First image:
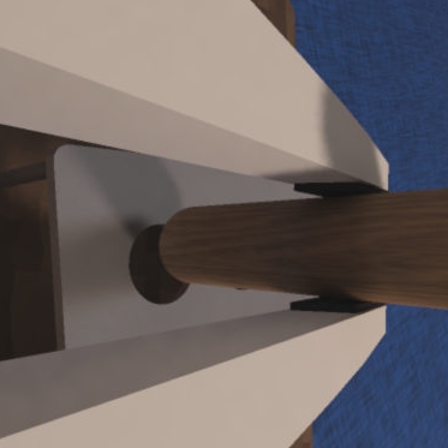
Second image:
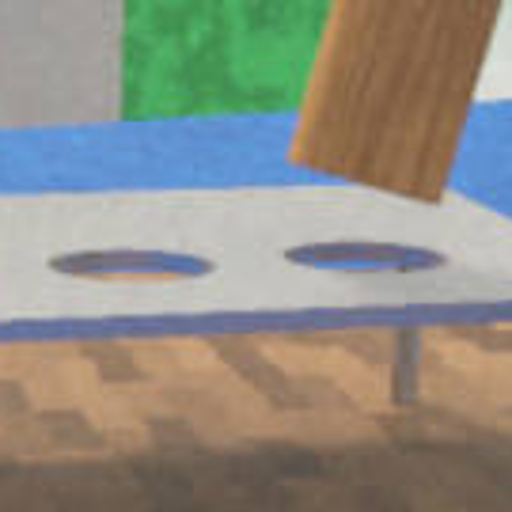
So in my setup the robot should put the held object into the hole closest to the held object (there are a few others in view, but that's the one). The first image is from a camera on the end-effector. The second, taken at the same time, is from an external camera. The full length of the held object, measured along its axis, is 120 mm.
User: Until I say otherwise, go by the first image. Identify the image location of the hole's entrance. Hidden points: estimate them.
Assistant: (163, 263)

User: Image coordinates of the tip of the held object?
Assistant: (197, 244)

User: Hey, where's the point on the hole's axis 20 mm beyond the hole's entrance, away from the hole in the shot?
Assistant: (210, 258)

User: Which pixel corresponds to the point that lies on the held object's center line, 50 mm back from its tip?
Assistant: (293, 246)

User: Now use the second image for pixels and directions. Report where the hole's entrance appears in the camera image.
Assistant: (365, 256)

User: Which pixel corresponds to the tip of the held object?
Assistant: (363, 183)

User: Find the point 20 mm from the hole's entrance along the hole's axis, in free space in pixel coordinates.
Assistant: (372, 126)

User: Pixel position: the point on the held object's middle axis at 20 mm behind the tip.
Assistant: (402, 53)

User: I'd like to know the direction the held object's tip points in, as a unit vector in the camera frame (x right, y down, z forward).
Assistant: [-0.28, 0.93, 0.23]

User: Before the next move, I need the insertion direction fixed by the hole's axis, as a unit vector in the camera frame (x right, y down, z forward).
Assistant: [-0.01, 0.92, 0.39]

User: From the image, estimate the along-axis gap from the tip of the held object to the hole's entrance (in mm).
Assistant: 12.2 mm

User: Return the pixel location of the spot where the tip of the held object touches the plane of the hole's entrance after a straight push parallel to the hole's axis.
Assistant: (359, 263)

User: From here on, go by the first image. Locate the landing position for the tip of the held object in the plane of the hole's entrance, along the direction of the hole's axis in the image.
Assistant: (169, 248)

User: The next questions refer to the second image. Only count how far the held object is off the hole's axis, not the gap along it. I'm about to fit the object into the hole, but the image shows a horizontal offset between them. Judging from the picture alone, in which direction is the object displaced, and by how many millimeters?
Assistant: Left, 1.0 mm.

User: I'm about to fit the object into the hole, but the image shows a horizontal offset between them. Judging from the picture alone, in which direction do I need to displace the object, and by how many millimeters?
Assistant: Right, 1.0 mm.

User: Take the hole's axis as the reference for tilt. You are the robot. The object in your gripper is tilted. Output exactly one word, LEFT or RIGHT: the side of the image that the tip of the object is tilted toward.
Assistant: LEFT

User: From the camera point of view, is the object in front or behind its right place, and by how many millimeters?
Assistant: In front, 5.5 mm

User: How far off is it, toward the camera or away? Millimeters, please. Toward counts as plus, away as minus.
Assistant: +5.5 mm

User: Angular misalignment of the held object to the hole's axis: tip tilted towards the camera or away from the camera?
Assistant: Towards

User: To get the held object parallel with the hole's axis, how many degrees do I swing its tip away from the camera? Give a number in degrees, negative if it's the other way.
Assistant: 11

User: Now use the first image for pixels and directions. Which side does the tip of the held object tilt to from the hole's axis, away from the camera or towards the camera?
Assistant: Away
